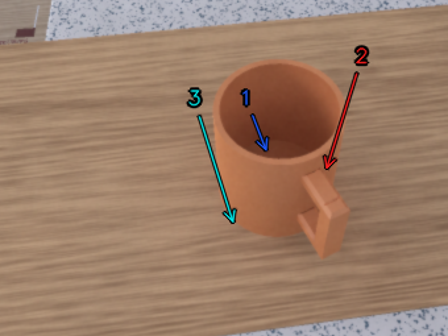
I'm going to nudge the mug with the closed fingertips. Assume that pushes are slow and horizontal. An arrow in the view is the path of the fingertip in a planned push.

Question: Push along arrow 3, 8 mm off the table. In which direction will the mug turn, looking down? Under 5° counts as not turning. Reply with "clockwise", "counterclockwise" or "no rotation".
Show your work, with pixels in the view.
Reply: The push goes from (199, 116) to (232, 221).
In the view, it goes mostly down.
The center of mass is at (282, 163). Projected to the push's height, it's at (280, 186).
The push's line passes left of the center of mass.
Pushing down, left of the center of mass, turns it counterclockwise.
Answer: counterclockwise
